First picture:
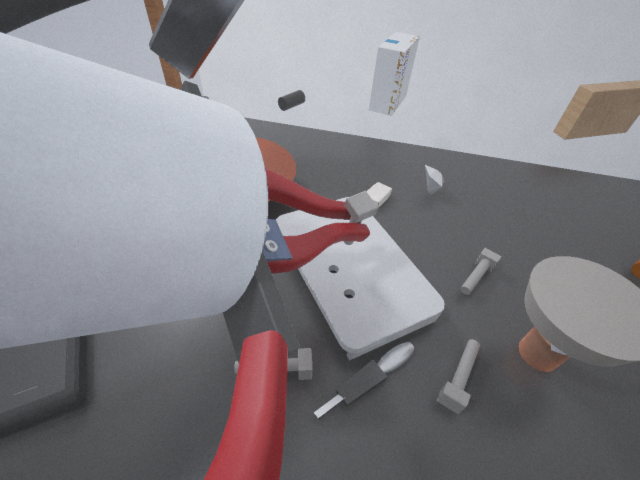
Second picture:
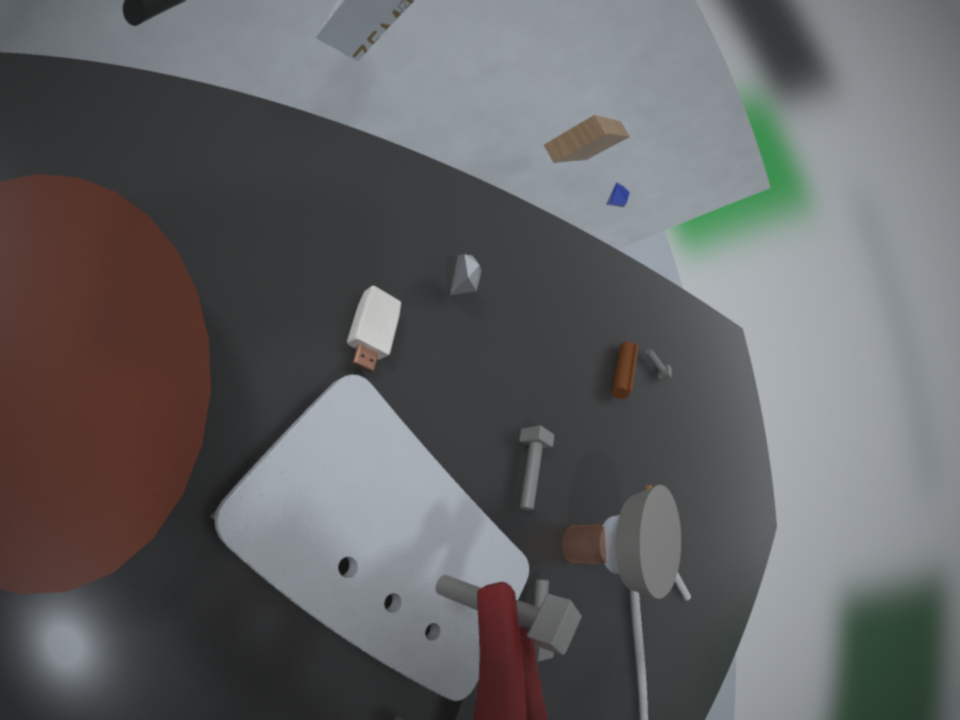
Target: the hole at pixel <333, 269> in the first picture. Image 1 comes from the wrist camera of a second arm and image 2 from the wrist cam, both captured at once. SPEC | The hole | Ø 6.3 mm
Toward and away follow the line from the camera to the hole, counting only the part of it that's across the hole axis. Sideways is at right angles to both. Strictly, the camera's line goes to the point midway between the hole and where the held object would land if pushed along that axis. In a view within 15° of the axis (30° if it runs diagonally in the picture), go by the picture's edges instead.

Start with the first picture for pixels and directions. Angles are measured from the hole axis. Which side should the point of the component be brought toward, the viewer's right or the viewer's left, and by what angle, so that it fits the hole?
The viewer's right, 5°
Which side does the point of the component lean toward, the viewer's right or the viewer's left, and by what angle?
The viewer's left, 5°
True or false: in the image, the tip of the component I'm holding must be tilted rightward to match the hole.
True
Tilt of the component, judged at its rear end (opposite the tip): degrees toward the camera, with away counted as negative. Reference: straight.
15°
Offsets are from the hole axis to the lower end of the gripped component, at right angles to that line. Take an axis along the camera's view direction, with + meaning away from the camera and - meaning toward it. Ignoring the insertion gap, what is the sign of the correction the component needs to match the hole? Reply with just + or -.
-
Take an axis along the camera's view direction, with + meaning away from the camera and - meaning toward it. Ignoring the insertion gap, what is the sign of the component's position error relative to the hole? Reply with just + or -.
+
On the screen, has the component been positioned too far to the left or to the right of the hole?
It has been positioned too far to the right.
